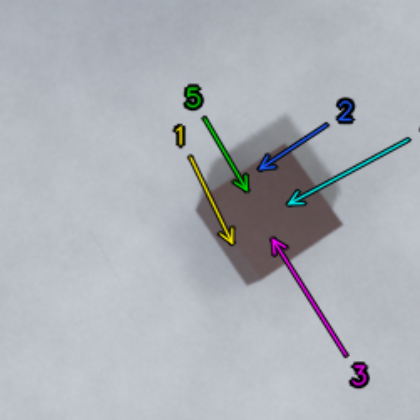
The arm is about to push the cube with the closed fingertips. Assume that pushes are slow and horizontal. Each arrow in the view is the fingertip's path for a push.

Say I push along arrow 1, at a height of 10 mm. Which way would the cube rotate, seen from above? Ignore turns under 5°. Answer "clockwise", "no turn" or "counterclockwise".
counterclockwise
